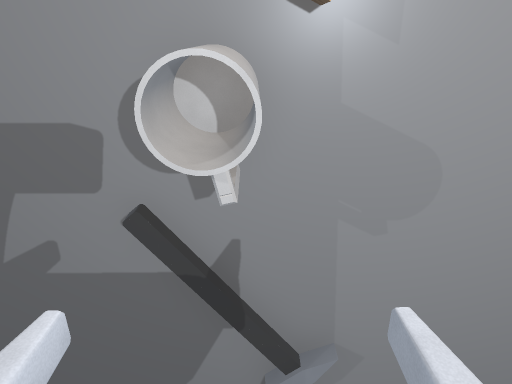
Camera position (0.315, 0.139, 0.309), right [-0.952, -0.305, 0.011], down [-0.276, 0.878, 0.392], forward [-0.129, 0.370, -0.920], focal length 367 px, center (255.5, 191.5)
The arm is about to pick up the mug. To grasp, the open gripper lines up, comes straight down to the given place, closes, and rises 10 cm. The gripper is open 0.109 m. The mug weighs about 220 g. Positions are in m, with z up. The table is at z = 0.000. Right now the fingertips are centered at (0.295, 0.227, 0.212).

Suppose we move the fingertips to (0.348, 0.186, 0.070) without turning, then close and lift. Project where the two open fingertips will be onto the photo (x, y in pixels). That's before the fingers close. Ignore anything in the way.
(93, 96) and (264, 95)

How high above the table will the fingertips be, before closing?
0.070 m

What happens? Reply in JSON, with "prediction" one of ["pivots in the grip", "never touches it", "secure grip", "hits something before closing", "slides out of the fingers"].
{"prediction": "secure grip"}

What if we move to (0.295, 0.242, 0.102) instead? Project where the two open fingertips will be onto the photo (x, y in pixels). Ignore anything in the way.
(145, 216) and (318, 214)

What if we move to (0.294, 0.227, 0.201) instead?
(83, 304) and (380, 301)

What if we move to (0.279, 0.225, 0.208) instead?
(120, 323) and (427, 319)

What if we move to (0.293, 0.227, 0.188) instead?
(100, 283) and (373, 280)
